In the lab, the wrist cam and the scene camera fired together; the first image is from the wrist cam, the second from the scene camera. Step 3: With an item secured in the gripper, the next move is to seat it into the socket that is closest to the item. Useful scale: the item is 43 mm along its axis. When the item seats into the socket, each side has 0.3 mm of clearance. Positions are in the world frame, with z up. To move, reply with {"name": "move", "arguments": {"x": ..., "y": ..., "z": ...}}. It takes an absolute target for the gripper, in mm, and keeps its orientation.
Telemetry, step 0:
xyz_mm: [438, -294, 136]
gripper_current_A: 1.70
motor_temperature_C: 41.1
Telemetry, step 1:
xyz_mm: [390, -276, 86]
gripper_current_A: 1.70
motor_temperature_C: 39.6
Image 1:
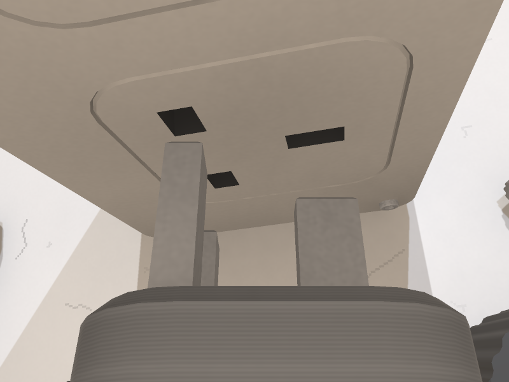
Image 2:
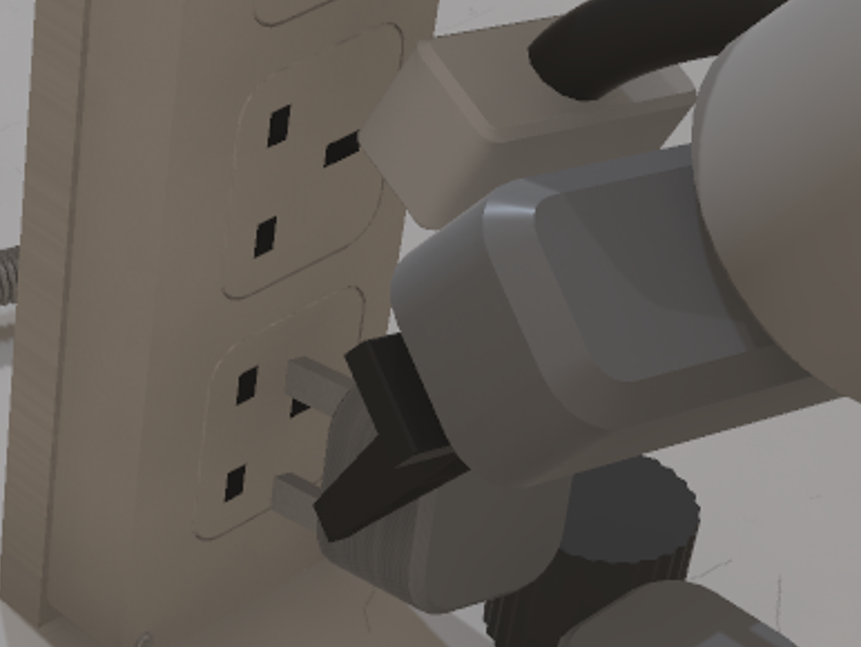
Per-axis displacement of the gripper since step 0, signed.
[-48, 18, -50]
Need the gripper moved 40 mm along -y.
{"name": "move", "arguments": {"x": 390, "y": -316, "z": 86}}
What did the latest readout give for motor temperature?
39.6 C
